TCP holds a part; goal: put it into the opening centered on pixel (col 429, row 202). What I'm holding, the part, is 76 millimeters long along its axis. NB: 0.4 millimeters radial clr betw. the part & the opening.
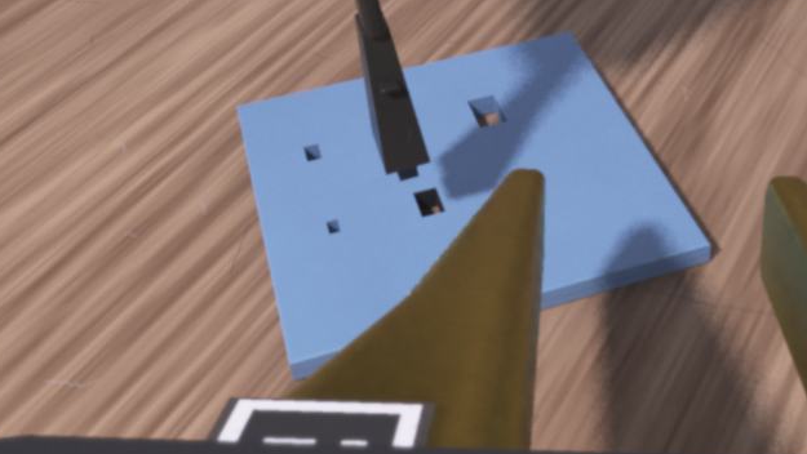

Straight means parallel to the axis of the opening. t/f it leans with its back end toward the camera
false

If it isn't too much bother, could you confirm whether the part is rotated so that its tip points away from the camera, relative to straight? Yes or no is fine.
No

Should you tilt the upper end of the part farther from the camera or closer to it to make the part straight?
closer

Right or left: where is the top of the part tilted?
left

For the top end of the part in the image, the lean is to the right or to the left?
left

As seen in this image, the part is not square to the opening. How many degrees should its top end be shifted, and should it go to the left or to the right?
4 degrees, to the right

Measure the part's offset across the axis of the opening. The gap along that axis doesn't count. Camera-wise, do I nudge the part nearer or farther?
farther

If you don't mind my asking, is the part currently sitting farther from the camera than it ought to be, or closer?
closer

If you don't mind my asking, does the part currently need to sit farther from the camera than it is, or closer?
farther

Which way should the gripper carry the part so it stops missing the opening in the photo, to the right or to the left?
It should carry it to the right.
